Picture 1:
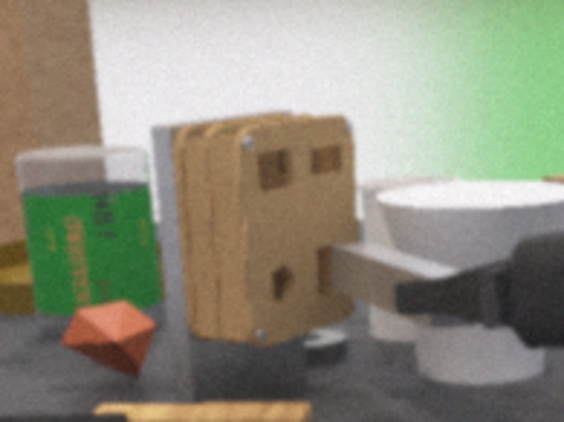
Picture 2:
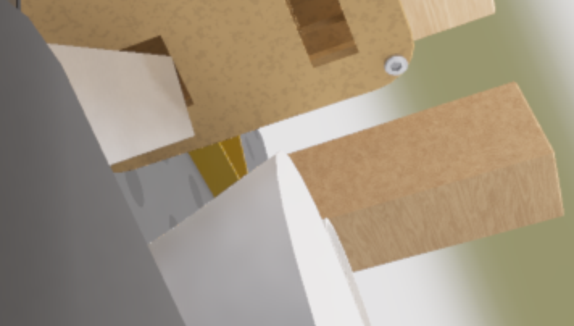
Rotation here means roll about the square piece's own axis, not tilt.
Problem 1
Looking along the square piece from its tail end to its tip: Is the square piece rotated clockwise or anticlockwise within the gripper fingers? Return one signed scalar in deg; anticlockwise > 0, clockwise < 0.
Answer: 1
